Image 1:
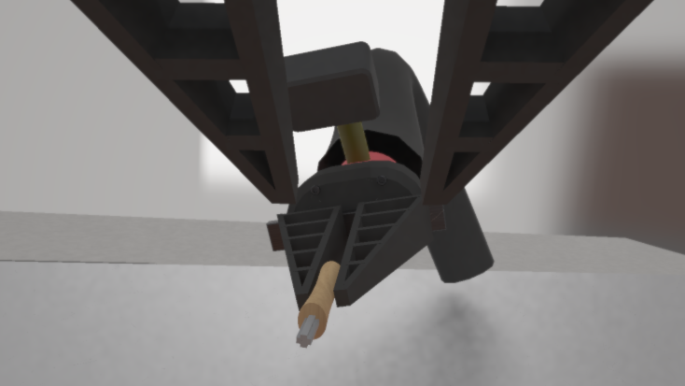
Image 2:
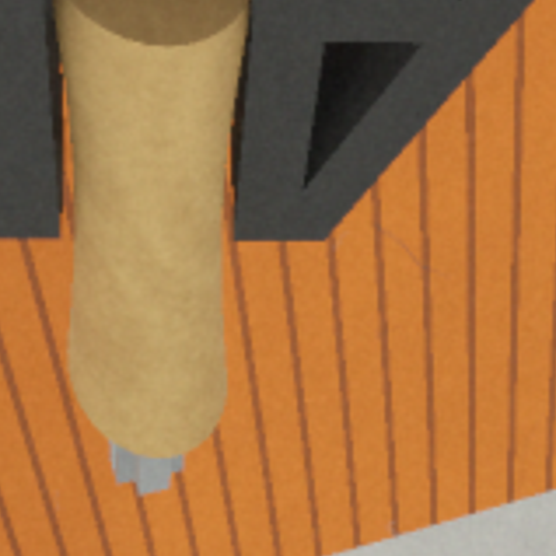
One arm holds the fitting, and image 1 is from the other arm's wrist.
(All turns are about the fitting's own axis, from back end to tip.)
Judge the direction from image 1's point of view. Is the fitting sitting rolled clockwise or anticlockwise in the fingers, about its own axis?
Clockwise

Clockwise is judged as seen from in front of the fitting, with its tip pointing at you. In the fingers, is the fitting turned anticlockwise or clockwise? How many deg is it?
14 degrees clockwise

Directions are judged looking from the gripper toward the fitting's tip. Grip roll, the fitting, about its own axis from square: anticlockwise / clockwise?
Anticlockwise

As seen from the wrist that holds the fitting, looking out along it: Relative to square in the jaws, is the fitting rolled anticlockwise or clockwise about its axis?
Anticlockwise
